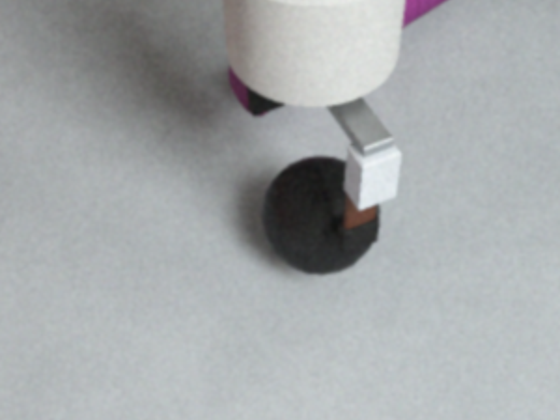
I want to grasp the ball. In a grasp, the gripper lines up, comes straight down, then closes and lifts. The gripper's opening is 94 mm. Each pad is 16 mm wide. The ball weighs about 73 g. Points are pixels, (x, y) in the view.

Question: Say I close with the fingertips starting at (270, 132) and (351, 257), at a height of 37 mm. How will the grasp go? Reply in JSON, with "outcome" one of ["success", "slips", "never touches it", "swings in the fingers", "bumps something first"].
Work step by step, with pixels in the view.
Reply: Way in: clear.
The fingers overlap it by 25 mm from their tips.
Width at the pads: 59 mm
Once gripped, the pads press on it about 10° from head-on.
Weight: about 73 g
Center of mass: (320, 215), 1 mm horizontally from the middle of where it's gripped
The pads can hold that.
Answer: {"outcome": "success"}
